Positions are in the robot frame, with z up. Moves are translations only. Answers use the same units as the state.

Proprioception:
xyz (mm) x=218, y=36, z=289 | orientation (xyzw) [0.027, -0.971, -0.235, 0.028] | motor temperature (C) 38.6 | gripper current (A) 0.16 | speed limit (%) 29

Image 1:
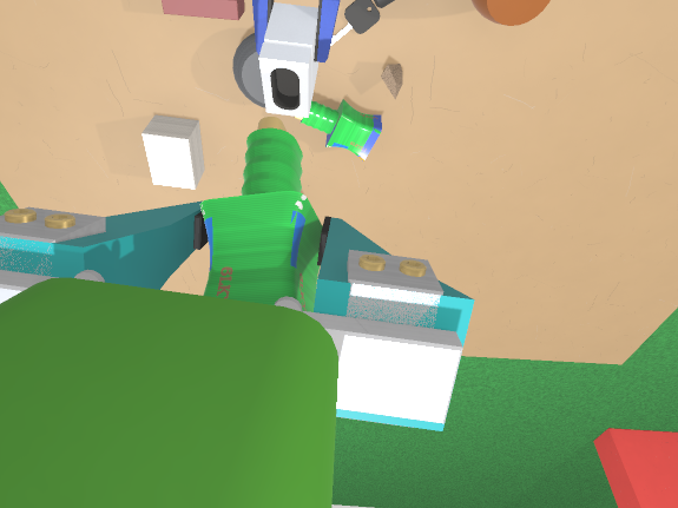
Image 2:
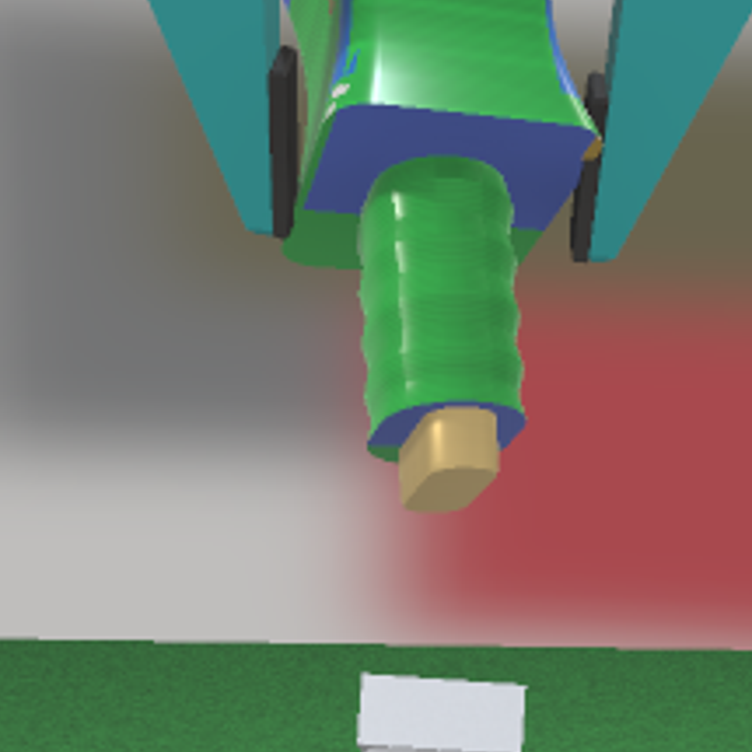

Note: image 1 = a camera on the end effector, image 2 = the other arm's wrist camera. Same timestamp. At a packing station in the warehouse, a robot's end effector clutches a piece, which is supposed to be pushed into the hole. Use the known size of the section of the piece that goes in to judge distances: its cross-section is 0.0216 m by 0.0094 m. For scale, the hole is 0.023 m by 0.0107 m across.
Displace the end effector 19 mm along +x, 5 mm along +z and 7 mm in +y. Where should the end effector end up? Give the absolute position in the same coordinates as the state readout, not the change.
x=237, y=43, z=294
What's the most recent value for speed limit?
29%
